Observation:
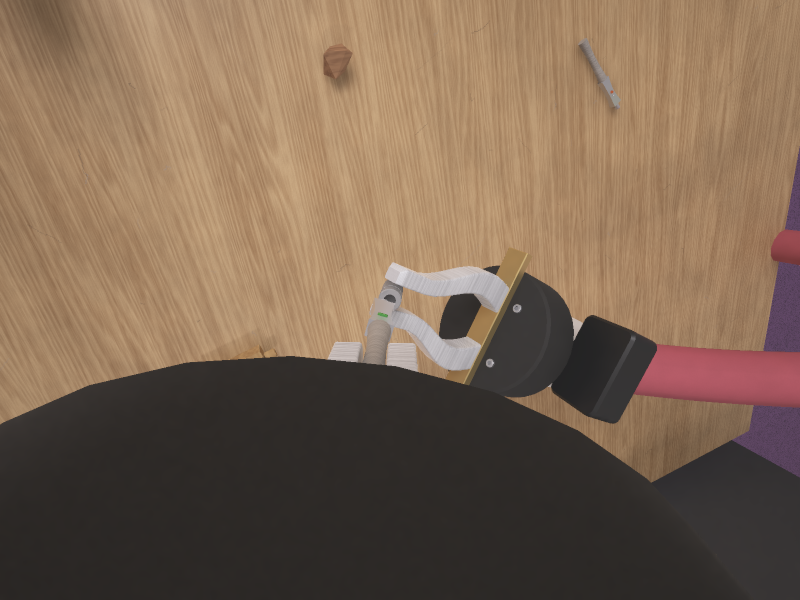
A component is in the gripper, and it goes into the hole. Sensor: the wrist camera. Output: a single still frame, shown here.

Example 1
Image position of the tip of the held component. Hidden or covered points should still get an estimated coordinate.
(383, 304)

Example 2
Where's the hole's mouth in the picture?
(389, 300)

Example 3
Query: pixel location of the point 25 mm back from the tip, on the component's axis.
(380, 323)

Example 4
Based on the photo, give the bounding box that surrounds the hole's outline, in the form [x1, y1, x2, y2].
[383, 294, 395, 306]

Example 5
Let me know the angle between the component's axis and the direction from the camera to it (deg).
16

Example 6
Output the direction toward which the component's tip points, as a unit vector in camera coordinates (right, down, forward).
[-0.02, -0.27, 0.96]

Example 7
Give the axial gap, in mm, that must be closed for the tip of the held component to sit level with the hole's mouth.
Can't tell exactly when looking along the axis: probably 0 to 7 mm. A look from the side would help.

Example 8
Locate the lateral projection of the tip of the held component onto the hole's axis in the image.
(389, 302)

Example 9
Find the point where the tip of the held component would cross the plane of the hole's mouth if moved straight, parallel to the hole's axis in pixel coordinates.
(384, 301)

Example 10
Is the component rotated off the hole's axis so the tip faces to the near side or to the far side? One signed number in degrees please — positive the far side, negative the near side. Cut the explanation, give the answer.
0

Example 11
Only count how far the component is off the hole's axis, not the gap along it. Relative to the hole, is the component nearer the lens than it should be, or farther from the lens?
Farther
